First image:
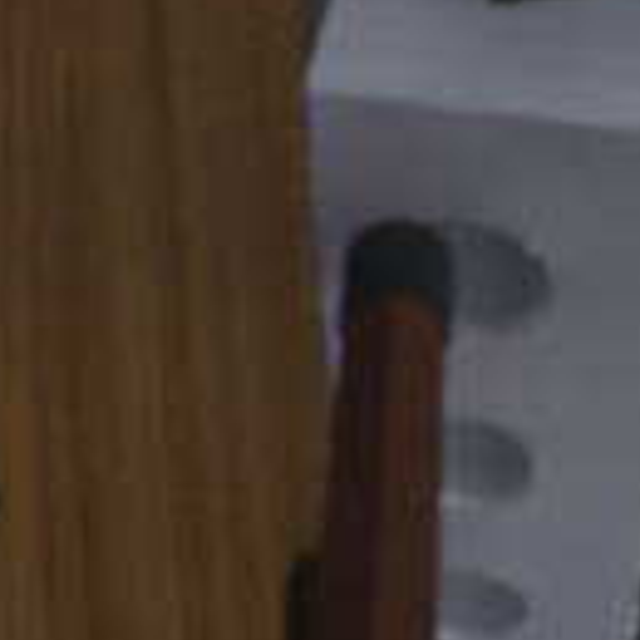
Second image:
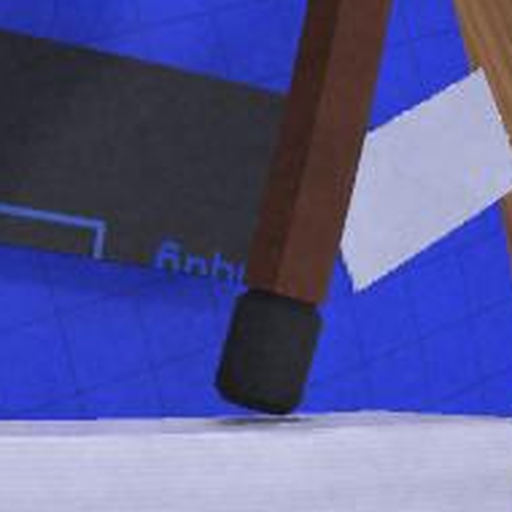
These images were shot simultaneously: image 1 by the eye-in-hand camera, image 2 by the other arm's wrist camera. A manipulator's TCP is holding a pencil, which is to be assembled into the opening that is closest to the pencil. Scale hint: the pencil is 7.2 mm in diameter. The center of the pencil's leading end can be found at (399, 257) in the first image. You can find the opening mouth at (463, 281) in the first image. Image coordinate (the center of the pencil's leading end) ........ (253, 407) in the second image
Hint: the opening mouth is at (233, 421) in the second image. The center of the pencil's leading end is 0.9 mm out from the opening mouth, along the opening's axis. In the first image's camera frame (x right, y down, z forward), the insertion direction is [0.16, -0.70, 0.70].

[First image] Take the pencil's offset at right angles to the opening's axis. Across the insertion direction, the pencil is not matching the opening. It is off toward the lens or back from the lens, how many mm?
Toward the lens, 2.1 mm.
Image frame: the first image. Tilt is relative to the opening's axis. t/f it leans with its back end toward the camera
true
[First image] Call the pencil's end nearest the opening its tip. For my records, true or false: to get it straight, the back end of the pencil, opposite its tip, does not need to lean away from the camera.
False
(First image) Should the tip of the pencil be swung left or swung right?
It should be swung right.
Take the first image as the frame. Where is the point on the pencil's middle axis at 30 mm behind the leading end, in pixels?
(379, 573)
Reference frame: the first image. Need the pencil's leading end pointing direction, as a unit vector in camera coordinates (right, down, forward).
[0.02, -0.51, 0.86]
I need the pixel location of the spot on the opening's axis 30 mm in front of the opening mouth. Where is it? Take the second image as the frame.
(219, 32)
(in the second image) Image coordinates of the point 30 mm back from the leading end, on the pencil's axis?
(342, 42)
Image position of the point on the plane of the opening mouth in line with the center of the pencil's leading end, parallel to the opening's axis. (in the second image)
(253, 418)
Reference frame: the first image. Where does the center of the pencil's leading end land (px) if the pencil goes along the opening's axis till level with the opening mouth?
(402, 246)
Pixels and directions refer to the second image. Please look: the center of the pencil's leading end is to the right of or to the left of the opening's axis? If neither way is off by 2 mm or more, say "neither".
neither
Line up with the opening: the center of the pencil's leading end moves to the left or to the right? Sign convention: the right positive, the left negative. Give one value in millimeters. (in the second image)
-1.5
